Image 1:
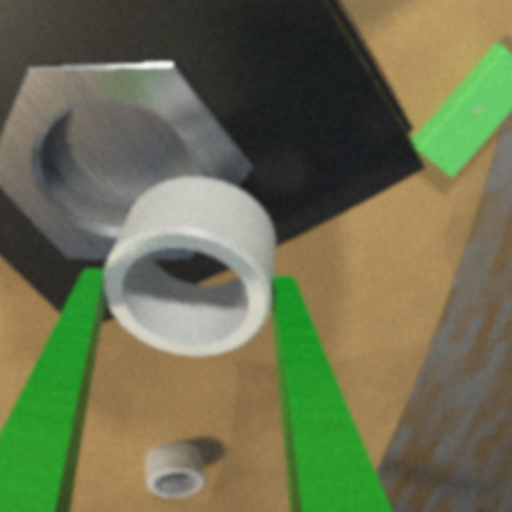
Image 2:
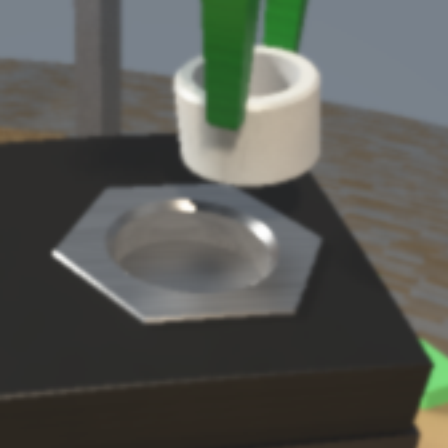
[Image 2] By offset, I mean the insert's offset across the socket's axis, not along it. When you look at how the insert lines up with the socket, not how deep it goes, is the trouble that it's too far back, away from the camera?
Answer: Yes

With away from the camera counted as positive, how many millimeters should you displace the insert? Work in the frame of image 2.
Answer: -17.4 mm

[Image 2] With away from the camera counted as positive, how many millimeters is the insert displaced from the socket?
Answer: 17.4 mm

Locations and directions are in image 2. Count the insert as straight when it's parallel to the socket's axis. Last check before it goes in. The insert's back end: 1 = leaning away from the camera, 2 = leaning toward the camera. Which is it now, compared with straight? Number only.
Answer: 2

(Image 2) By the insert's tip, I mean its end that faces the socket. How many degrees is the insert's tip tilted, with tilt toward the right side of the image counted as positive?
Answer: 8°

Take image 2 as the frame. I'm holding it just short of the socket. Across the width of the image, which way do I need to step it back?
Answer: To the left.
